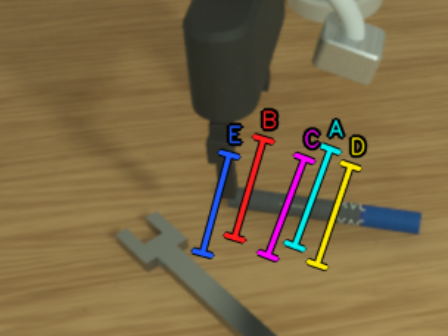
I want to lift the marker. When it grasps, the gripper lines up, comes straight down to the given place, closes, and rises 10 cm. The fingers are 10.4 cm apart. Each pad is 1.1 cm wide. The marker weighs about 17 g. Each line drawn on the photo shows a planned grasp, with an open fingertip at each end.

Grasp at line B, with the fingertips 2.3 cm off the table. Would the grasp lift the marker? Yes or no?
No
